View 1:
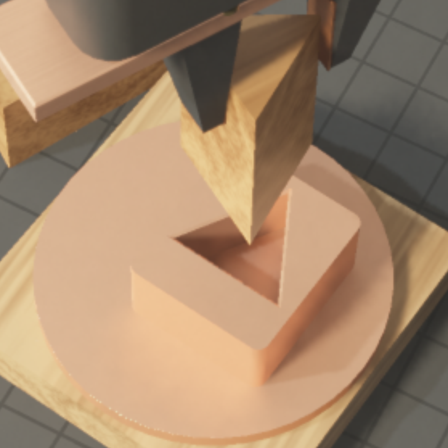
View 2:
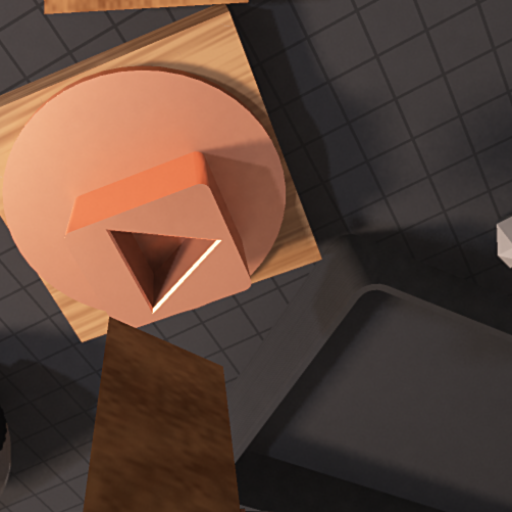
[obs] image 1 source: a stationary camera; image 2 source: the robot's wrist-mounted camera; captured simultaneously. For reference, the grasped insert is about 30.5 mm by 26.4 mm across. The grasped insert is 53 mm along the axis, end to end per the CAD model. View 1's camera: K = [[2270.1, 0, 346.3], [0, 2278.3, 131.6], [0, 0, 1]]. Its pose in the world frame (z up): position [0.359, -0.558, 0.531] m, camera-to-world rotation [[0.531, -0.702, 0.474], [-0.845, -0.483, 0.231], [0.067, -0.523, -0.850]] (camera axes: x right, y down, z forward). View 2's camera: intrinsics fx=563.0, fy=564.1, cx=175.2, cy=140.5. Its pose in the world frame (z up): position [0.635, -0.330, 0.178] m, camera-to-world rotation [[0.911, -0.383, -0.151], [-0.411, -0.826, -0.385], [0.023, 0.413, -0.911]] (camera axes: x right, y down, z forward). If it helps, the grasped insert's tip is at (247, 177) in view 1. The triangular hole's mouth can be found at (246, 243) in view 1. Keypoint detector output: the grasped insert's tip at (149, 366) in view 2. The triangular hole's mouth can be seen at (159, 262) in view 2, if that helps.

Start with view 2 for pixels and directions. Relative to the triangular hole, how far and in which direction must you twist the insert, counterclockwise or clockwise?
Twist it 23.1° counterclockwise.
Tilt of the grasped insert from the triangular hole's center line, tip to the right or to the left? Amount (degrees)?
0.5° right
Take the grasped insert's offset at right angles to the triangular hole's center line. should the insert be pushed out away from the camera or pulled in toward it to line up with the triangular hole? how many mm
pulled in toward the camera, 2 mm
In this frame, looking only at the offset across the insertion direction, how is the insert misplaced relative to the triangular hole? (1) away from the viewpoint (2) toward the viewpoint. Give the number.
1
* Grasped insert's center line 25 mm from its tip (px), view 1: (249, 120)
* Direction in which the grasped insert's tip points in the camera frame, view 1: [-0.06, 0.52, 0.85]
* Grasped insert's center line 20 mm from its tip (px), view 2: (146, 442)
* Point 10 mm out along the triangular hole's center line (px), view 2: (159, 283)
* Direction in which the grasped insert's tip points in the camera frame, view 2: [-0.01, -0.41, 0.91]
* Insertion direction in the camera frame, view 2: [-0.02, -0.41, 0.91]
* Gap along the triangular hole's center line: 38 mm
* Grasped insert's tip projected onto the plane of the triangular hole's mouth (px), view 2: (151, 268)
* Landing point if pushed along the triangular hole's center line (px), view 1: (243, 255)
